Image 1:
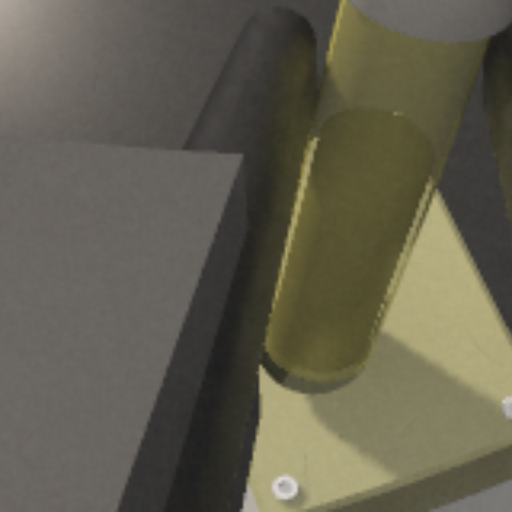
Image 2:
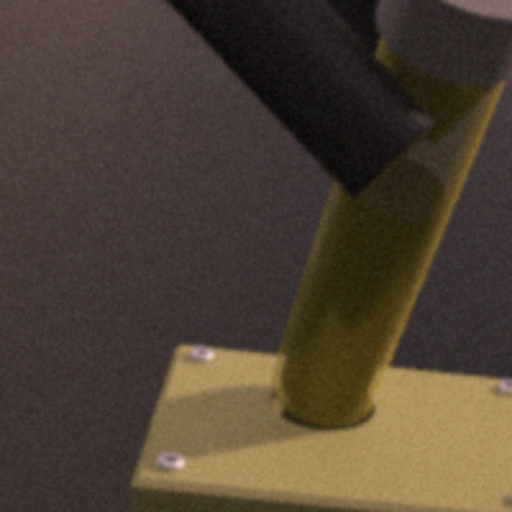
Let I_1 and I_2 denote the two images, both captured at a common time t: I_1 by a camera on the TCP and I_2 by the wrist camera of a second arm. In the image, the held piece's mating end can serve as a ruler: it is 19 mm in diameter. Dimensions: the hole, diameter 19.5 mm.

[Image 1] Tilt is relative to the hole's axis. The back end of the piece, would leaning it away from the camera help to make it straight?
No
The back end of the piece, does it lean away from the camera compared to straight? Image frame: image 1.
Yes
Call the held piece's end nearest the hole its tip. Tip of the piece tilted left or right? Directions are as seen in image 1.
Left
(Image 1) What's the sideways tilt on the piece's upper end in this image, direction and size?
Right, 16°
